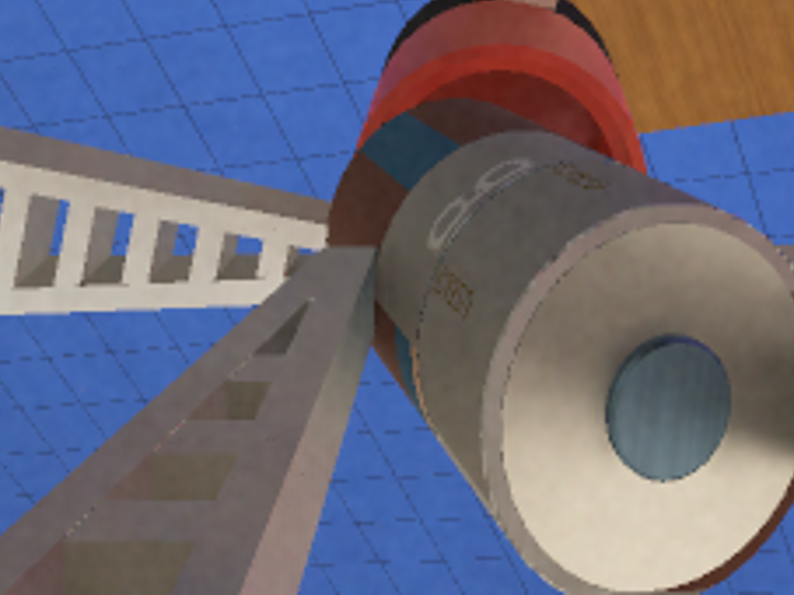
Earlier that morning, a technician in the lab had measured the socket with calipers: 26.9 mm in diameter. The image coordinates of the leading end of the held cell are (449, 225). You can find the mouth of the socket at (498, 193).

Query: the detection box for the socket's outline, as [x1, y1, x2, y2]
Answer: [379, 75, 617, 311]
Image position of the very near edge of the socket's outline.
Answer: (504, 75)
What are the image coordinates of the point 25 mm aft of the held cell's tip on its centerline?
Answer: (534, 295)
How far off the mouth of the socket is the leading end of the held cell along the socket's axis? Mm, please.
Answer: 10.1 mm
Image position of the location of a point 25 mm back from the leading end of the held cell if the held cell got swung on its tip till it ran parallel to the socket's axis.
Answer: (437, 340)
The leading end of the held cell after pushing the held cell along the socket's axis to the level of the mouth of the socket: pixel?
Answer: (452, 190)
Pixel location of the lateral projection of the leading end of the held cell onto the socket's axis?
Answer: (498, 228)
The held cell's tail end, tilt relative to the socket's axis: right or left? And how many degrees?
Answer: Right, 19 degrees
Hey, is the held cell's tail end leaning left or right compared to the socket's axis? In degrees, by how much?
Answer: Right, 19 degrees
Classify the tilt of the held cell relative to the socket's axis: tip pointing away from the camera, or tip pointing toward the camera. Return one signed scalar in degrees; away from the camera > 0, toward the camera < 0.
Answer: +8
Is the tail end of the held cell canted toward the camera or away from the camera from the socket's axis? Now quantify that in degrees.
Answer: Toward, 8 degrees
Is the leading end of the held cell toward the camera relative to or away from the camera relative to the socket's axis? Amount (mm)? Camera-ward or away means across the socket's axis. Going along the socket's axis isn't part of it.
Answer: Toward, 0.2 mm
